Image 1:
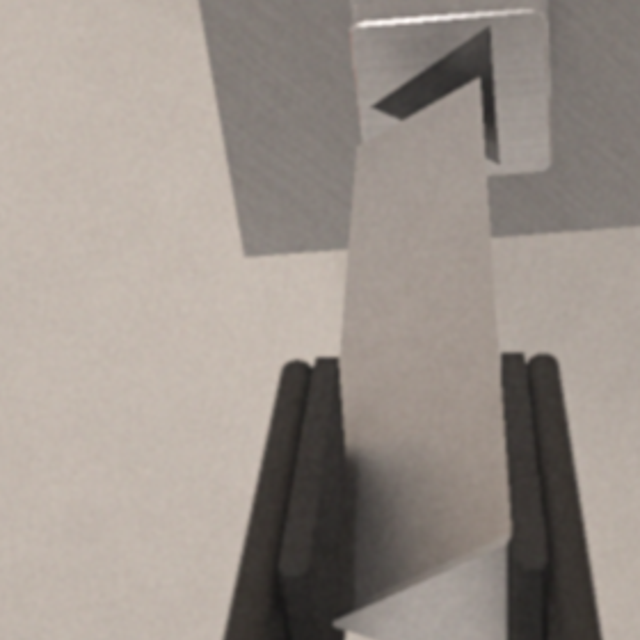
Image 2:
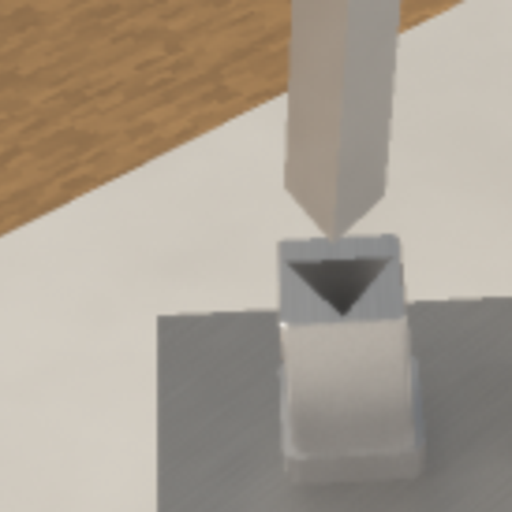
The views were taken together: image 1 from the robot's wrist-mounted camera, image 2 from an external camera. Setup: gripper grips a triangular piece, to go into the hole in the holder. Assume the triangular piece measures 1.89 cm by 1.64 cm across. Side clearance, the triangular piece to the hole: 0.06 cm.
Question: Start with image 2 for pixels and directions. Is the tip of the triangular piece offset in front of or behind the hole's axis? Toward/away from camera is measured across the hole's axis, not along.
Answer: In front

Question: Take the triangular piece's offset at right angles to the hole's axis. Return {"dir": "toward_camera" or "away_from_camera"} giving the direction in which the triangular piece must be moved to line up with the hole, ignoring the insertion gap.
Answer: {"dir": "away_from_camera"}

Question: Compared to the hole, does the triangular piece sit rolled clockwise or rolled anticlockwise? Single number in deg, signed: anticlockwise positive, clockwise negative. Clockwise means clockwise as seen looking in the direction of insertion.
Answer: -3

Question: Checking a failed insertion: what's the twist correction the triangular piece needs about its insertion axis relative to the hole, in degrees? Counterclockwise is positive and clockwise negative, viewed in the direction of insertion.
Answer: 3°

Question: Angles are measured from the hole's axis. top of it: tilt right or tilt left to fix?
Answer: left

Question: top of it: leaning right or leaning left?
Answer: right
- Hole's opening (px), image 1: (453, 100)
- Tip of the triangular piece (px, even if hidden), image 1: (439, 143)
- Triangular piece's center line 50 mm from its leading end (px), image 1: (442, 371)
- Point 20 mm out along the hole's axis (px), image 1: (454, 151)
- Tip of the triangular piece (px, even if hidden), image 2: (333, 211)
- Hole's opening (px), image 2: (340, 278)
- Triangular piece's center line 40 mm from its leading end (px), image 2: (346, 20)
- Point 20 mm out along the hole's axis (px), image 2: (333, 191)
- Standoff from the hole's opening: 17.0 mm
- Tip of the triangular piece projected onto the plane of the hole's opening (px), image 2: (340, 285)
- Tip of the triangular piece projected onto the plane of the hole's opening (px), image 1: (439, 100)

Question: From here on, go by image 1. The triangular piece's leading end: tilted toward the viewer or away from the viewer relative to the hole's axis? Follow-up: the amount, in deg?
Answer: Toward, 7°

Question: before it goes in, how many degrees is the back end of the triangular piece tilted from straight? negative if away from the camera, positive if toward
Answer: -7°
